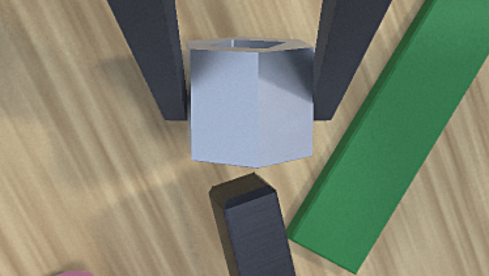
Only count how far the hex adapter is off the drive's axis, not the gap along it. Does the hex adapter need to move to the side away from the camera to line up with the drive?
Yes
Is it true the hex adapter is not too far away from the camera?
Yes
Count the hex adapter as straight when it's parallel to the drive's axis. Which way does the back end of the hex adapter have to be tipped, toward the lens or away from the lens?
Toward the lens
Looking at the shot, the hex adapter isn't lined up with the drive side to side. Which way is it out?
Right
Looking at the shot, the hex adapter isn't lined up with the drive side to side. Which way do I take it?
Left
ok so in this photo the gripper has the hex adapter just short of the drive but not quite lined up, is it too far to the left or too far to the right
too far to the right
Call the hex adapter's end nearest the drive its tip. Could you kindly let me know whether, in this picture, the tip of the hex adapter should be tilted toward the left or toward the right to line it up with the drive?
The tip should be tilted toward the right.
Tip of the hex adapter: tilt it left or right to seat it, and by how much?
Right by 13°
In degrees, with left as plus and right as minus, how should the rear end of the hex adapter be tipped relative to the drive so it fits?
+13°
